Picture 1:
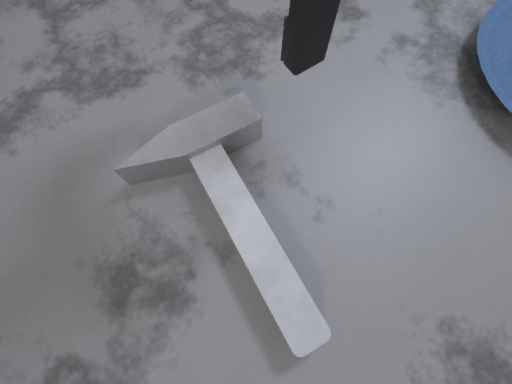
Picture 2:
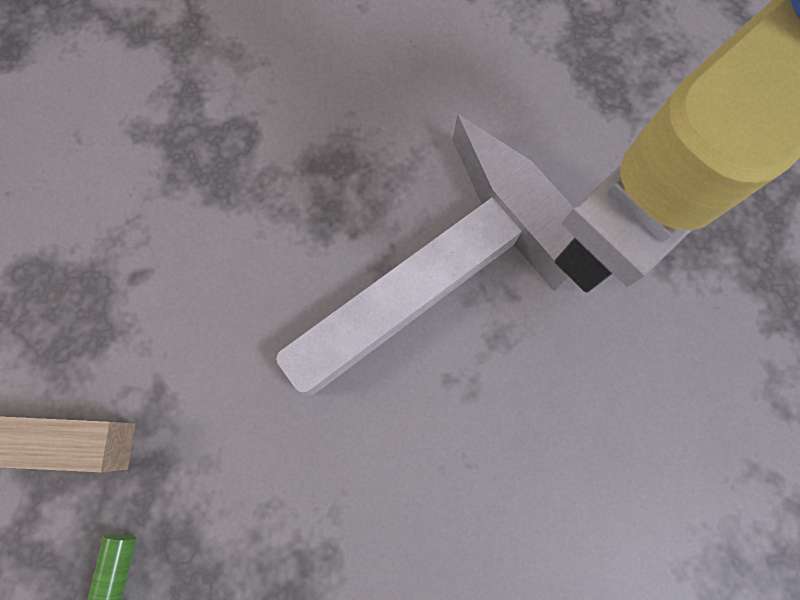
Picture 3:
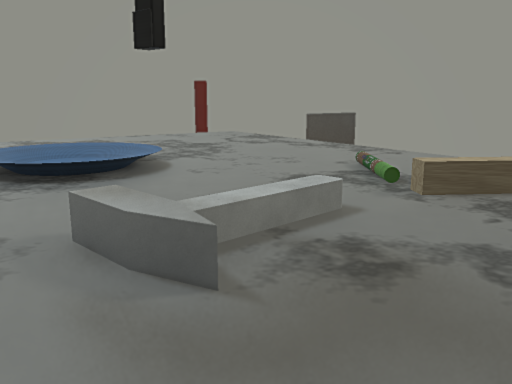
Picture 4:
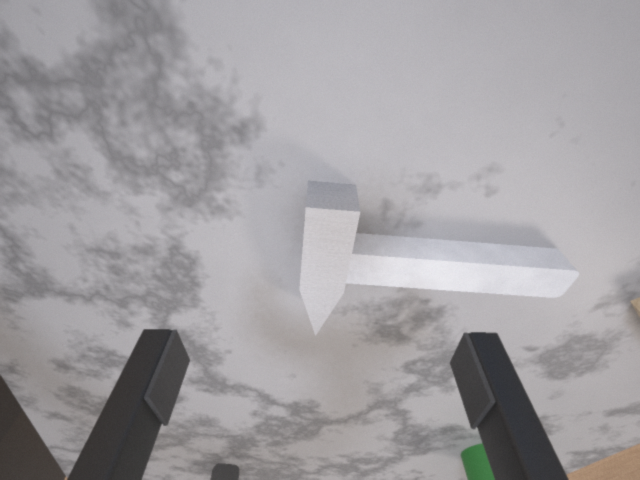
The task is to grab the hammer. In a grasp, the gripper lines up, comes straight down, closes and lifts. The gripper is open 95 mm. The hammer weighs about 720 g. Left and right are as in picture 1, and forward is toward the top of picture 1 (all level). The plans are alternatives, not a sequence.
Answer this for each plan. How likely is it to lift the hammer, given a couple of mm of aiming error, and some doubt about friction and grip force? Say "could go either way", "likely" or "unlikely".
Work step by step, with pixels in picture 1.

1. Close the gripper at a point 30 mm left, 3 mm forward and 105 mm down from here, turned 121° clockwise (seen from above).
Open fingertips: (160, 114) and (268, 109)
Their height above the table: 10 mm
Way in: clear.
The fingers overlap it by 20 mm from their tips.
They meet a corner or a slope.
That's too steep for friction to hold.
Answer: unlikely

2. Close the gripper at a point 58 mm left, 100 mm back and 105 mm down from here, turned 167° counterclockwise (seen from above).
Open fingertips: (154, 172) and (187, 288)
Their height above the table: 11 mm
Way in: a finger hits the hammer at (132, 154).
Answer: unlikely
